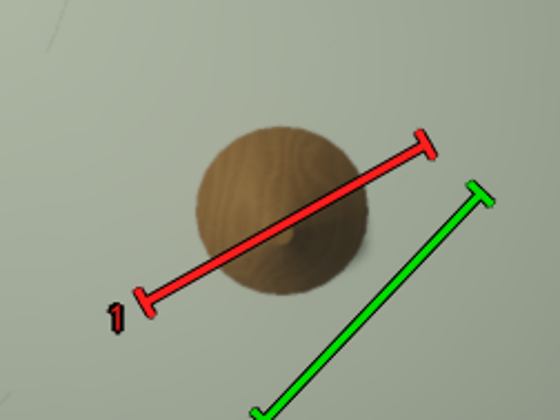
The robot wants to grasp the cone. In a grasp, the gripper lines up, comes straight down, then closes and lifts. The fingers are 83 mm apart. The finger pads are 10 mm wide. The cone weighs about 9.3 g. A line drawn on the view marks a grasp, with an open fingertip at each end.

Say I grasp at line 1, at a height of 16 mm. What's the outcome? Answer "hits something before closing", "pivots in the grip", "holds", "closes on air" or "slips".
slips
